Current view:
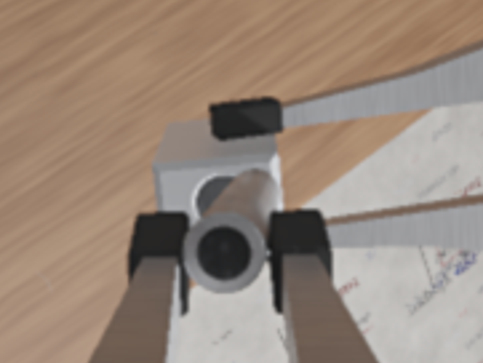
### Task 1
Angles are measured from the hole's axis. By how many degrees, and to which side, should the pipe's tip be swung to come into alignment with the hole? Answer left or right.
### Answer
2.7 degrees, left
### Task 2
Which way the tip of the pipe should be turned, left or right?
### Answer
It should be turned to the left.
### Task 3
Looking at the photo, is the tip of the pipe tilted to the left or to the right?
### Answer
To the right.
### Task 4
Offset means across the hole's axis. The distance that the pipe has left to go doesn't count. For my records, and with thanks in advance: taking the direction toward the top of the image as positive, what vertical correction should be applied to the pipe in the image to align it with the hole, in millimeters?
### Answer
-4.2 mm
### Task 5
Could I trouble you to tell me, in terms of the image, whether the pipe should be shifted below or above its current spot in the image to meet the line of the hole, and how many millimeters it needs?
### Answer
Below, 4.2 mm
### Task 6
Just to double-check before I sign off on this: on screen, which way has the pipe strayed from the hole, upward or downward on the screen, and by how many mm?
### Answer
Upward, 4.2 mm
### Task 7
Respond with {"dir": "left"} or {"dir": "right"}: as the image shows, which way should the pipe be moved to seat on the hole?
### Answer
{"dir": "left"}
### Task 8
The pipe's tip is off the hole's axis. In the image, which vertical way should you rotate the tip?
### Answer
Up
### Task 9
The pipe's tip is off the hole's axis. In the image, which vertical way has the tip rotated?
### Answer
Down
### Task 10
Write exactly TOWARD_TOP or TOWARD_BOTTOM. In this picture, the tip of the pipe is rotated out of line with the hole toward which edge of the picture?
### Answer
TOWARD_BOTTOM
